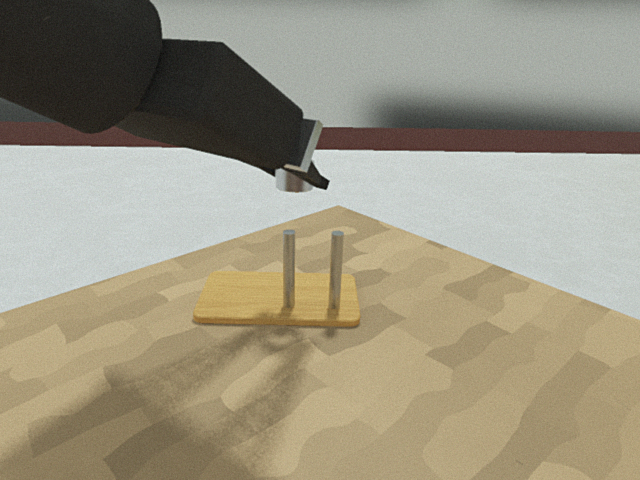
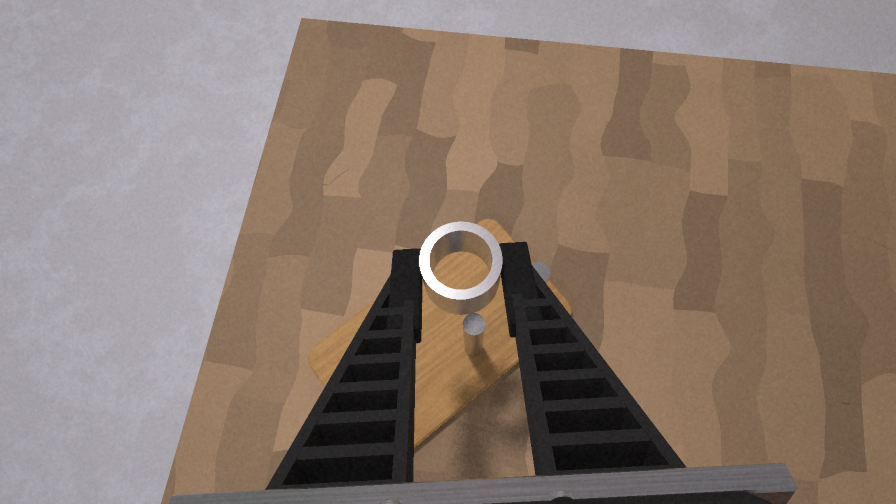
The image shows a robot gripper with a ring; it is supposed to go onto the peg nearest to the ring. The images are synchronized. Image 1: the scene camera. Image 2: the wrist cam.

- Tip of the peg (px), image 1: (289, 231)
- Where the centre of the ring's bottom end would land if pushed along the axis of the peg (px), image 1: (294, 225)
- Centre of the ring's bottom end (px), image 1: (294, 187)
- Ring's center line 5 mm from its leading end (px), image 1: (294, 180)
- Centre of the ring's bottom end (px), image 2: (461, 278)
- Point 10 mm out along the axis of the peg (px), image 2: (474, 318)

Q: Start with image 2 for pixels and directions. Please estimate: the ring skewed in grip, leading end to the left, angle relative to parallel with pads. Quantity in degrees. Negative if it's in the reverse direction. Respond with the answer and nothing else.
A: 0
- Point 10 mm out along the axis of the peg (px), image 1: (289, 218)
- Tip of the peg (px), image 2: (473, 324)

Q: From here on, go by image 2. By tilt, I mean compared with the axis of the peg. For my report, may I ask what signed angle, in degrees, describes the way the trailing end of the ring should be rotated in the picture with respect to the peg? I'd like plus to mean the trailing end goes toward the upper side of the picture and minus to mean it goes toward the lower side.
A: -2°

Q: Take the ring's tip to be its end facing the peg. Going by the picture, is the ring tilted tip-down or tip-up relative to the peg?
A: tip-down
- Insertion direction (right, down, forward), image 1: [-0.02, 0.91, 0.42]
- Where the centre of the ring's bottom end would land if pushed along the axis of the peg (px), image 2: (462, 298)

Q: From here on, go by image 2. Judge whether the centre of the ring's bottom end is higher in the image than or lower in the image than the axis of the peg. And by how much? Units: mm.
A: Higher, 10 mm

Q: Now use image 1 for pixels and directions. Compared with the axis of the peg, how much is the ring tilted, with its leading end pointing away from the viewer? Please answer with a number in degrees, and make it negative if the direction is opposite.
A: -2

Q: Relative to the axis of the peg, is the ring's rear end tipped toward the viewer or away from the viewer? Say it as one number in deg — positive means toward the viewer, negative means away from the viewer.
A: -2
